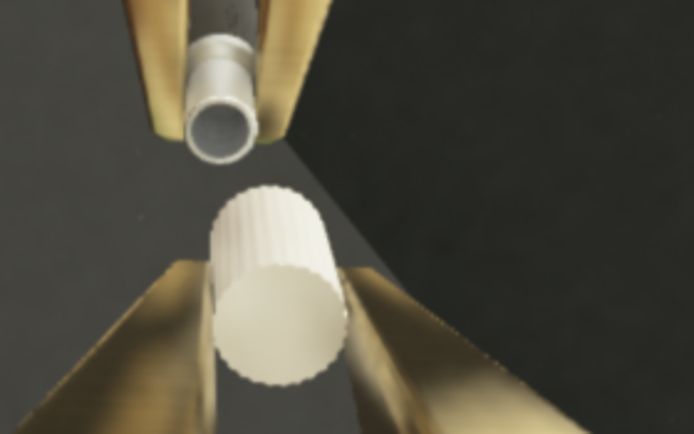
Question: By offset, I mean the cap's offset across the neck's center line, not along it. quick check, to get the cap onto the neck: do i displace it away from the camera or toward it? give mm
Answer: toward the camera, 16 mm
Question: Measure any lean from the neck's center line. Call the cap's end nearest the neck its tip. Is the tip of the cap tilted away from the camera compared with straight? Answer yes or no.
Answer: yes
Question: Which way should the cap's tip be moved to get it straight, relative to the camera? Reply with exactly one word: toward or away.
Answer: toward
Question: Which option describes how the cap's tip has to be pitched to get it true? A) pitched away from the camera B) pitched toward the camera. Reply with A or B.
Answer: B
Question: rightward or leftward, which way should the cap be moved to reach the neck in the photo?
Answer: leftward
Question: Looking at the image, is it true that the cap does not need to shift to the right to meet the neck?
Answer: Yes
